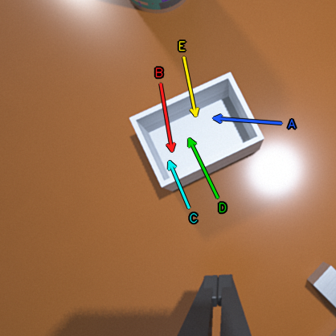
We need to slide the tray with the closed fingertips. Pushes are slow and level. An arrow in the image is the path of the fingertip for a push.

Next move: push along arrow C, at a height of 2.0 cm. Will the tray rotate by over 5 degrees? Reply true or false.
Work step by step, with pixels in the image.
The push goes from [188, 207] to [169, 162].
In the image, it goes mostly up.
The center of mass is at [200, 136].
The push's line passes left of the center of mass.
Pushing up, left of the center of mass, turns it clockwise.
Answer: true
